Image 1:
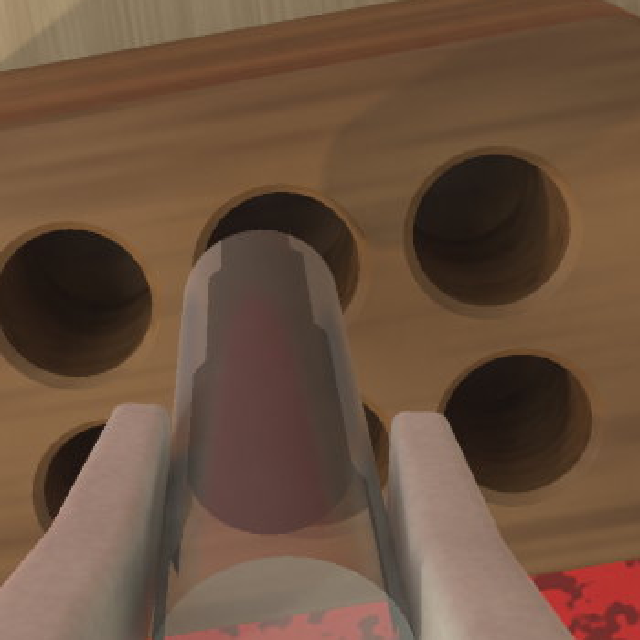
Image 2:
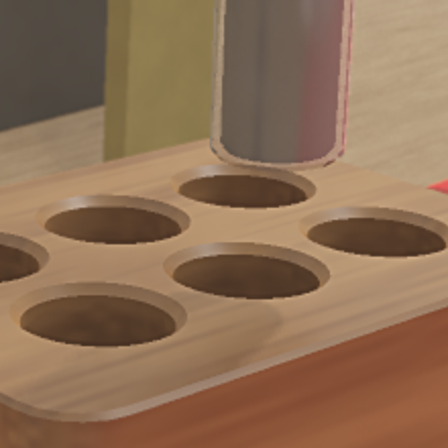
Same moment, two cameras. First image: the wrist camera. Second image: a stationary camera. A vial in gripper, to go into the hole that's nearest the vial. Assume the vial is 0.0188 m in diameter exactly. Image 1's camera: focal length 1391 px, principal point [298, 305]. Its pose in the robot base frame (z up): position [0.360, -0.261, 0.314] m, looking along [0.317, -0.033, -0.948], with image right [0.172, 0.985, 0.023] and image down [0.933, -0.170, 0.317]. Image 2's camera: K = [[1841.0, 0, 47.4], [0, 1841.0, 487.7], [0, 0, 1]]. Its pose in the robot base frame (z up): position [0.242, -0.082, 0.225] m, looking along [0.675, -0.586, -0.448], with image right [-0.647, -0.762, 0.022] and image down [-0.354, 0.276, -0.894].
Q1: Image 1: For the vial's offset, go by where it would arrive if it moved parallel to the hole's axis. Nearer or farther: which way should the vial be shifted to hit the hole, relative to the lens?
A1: Farther
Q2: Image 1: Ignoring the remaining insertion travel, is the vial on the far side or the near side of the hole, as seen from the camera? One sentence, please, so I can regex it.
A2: It is on the near side.
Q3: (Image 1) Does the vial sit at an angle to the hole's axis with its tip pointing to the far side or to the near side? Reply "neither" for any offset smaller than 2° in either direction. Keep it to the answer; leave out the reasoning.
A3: neither
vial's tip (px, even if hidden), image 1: [260, 301]
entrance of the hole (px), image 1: [281, 271]
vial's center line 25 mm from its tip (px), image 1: [265, 380]
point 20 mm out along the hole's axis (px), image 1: [283, 320]
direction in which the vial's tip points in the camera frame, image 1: [-0.05, -0.34, 0.94]
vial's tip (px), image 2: [276, 154]
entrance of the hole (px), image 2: [246, 269]
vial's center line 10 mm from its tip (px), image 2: [280, 83]
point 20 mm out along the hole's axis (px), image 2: [256, 133]
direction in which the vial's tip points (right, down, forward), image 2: [0.01, 0.90, 0.44]
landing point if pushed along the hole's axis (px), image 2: [267, 269]
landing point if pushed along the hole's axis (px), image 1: [261, 261]
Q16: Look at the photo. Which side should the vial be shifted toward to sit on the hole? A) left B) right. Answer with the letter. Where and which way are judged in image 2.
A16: A
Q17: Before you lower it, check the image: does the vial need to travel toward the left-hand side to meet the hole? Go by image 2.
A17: Yes
